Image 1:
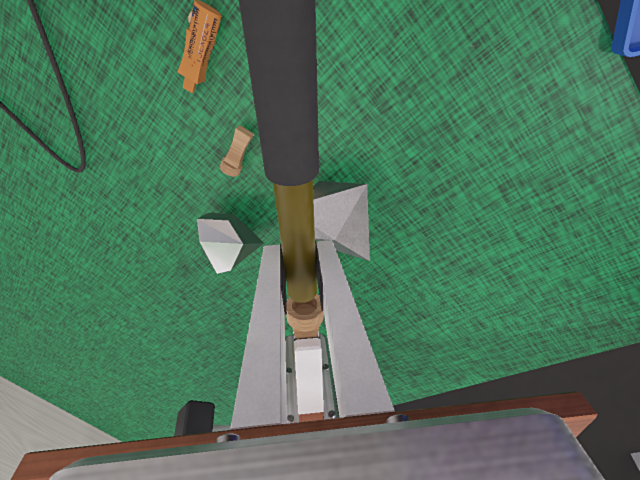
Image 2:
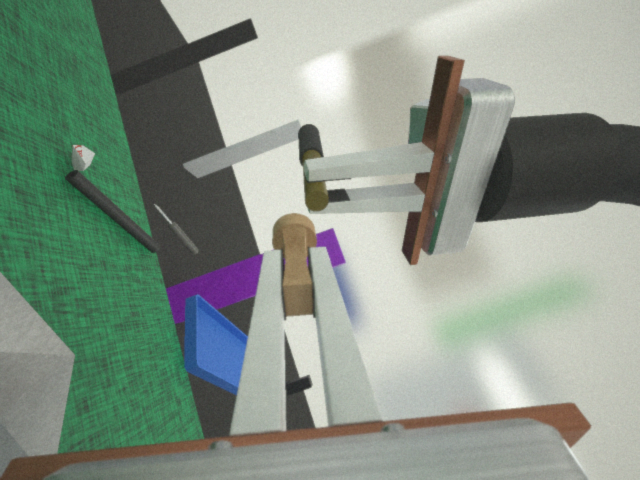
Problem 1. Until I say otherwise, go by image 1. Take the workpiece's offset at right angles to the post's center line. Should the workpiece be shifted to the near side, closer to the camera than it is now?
Yes
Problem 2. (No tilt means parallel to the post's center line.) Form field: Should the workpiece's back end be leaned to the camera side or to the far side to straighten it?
The back end should be leaned 2° to the far side.
